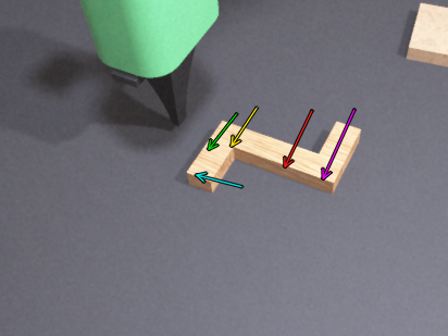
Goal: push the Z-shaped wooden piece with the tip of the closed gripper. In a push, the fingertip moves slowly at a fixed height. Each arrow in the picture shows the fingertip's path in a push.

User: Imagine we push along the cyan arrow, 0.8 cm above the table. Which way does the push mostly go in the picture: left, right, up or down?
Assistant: left

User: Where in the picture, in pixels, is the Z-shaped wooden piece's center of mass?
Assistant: (276, 156)

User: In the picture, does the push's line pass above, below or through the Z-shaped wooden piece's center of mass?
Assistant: Below it

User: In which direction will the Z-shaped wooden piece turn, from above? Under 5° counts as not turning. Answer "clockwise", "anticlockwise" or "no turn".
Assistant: clockwise
